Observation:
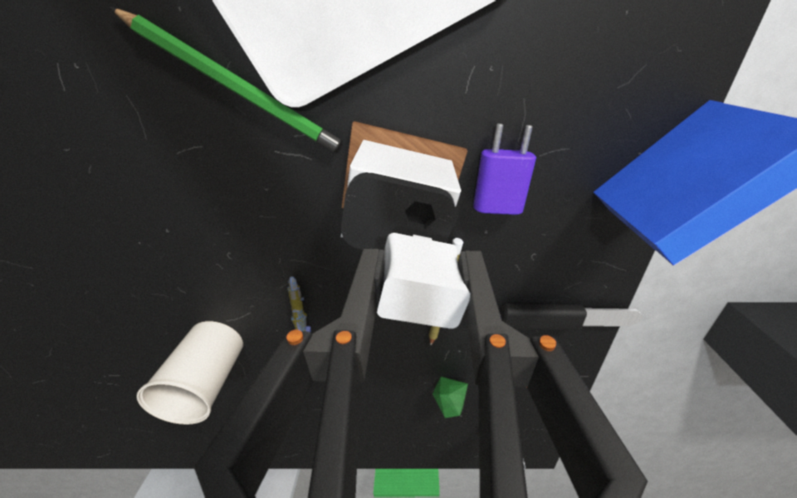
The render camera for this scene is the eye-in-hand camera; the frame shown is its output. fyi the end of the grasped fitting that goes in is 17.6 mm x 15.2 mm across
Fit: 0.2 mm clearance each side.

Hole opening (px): (419, 215)
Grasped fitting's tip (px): (418, 249)
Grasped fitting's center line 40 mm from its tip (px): (423, 303)
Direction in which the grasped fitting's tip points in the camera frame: [-0.04, -0.51, 0.86]
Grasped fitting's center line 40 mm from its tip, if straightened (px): (419, 305)
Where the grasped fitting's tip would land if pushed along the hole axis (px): (417, 223)

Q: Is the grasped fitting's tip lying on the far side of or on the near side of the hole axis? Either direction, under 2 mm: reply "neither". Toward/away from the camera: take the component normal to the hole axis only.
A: Far side

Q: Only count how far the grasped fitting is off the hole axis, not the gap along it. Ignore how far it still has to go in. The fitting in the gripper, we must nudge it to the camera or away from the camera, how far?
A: To the camera, 4.6 mm.

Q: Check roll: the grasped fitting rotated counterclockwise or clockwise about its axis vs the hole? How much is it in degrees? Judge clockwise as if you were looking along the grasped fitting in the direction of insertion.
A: Clockwise, 1°

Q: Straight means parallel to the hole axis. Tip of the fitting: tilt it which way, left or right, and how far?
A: 2° to the right

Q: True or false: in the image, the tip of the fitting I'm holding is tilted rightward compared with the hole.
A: False

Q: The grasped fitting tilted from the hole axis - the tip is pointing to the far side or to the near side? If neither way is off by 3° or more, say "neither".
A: neither
